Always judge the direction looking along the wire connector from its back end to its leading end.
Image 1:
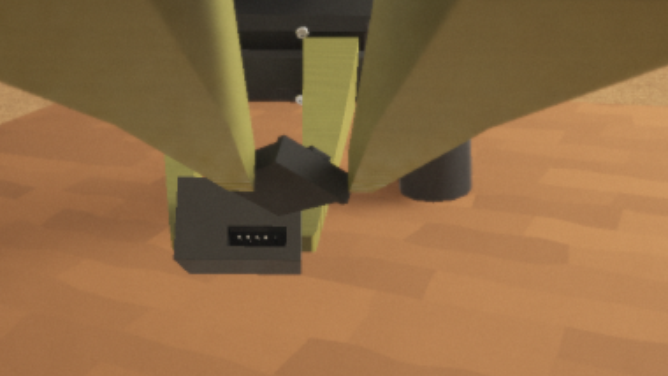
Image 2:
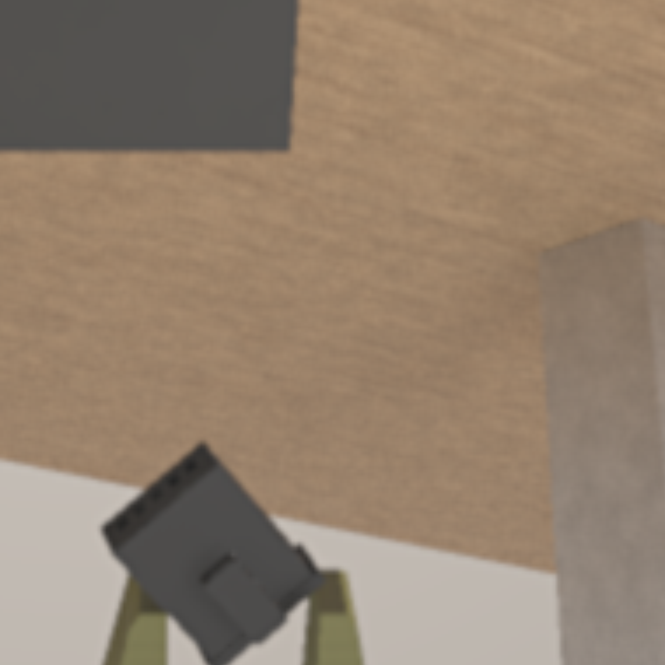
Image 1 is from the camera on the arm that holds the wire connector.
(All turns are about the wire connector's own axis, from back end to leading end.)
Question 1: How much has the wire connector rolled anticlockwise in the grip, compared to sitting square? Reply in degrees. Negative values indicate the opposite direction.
-19.6
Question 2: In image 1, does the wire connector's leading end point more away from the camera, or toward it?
Away
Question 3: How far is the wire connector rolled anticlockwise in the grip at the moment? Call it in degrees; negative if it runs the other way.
-19.6
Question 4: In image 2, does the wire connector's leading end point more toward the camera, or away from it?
Toward
